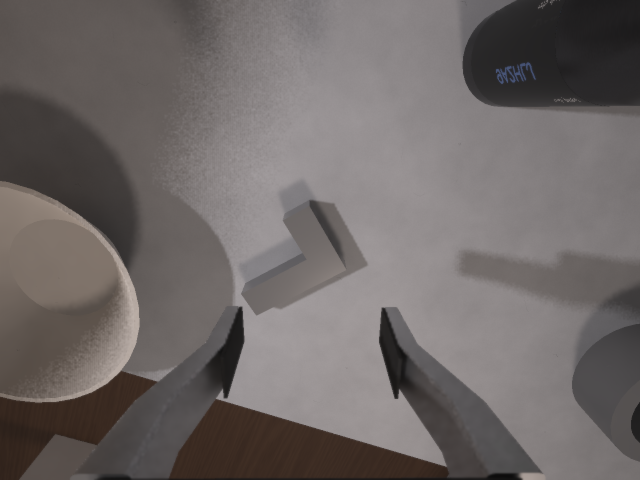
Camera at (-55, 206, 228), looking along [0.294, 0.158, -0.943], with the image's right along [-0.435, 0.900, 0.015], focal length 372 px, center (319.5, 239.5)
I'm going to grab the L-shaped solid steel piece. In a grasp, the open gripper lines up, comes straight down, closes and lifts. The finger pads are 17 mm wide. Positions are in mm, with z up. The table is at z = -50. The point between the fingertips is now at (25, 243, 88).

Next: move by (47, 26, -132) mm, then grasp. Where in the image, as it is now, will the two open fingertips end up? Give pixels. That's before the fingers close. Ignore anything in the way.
(280, 292) and (353, 293)

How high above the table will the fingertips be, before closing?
6 mm

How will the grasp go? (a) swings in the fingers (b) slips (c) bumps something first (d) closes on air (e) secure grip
c

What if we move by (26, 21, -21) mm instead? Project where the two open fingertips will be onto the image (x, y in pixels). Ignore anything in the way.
(270, 357) and (384, 357)

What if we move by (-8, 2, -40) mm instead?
(265, 271) and (376, 272)

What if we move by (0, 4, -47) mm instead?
(265, 280) and (372, 280)

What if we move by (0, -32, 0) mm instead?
(171, 295) and (312, 296)

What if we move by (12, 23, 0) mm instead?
(282, 364) and (412, 364)

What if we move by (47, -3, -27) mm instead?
(213, 363) and (323, 364)

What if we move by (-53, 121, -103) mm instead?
(458, 248) and (541, 249)

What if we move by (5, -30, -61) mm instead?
(210, 253) and (312, 253)
